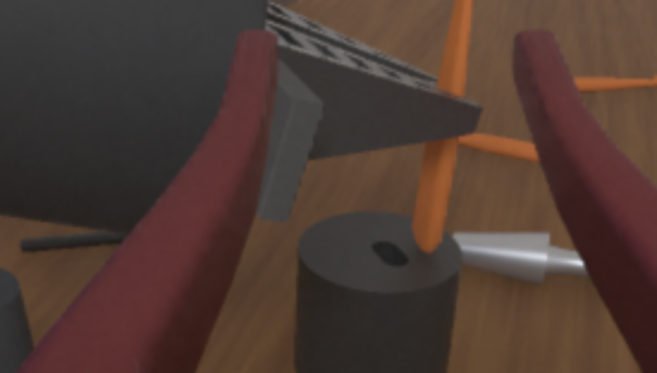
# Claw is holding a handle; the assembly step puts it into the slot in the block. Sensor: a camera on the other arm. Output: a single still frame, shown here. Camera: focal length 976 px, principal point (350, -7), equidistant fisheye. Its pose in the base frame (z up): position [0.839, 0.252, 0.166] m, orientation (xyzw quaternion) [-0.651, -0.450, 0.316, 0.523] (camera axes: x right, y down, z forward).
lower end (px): (424, 245)
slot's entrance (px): (390, 253)
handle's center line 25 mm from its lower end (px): (438, 162)
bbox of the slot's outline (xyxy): [371, 241, 409, 266]
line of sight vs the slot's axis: 60.3°
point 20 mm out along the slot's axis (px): (395, 186)
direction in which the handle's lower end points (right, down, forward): [-0.11, 0.96, 0.27]
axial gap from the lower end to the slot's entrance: 0.6 mm
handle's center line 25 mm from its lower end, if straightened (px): (432, 161)
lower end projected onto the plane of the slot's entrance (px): (424, 247)

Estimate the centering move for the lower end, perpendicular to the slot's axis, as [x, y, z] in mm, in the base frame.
[-0.1, -10.1, 0.0]

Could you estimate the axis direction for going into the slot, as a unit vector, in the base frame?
[0.00, 0.00, -1.00]

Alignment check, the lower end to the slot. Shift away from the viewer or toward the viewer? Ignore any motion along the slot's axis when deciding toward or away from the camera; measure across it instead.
toward

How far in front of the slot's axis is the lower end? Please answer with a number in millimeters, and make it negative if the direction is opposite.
-4.8

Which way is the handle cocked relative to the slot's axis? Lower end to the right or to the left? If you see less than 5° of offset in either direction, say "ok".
ok

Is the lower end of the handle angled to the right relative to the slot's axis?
no

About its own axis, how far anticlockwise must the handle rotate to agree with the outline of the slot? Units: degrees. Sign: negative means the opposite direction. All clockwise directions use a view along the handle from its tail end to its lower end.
0.5

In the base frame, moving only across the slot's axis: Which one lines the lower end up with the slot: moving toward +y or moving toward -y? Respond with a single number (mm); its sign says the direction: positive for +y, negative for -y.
-10.1
